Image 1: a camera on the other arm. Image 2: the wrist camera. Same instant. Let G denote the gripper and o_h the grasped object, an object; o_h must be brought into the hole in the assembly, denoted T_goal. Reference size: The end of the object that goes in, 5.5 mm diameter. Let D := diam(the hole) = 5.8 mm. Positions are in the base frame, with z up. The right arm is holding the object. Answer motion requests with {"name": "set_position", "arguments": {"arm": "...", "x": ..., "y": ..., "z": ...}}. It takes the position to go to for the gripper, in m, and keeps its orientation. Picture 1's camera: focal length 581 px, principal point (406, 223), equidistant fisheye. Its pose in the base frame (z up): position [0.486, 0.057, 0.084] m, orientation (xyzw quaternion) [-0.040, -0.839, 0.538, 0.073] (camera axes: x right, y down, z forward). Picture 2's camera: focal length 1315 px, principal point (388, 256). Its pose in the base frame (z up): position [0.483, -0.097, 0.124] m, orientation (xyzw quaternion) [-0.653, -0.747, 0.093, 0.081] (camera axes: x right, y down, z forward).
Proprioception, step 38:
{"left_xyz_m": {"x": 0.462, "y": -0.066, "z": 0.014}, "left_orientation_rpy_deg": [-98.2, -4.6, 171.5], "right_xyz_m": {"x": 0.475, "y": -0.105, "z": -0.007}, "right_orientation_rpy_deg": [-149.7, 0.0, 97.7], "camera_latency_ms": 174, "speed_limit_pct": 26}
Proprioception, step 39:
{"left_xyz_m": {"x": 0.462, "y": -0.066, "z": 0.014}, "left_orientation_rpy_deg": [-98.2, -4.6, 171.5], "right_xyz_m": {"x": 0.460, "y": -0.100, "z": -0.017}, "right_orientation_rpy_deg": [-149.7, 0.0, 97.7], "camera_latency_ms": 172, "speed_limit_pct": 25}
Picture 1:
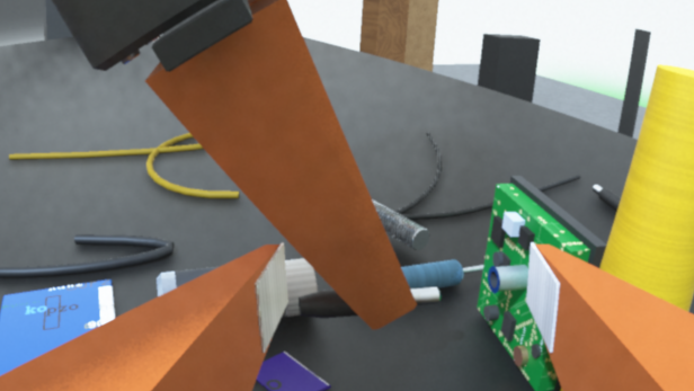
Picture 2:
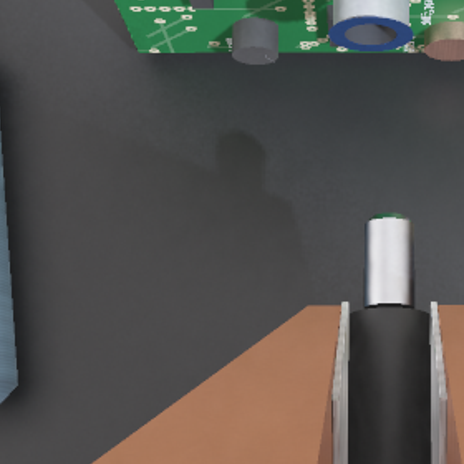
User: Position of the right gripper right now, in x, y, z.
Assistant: {"x": 0.460, "y": -0.100, "z": -0.017}
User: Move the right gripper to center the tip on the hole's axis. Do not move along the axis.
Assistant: {"name": "set_position", "arguments": {"arm": "right", "x": 0.460, "y": -0.102, "z": -0.014}}
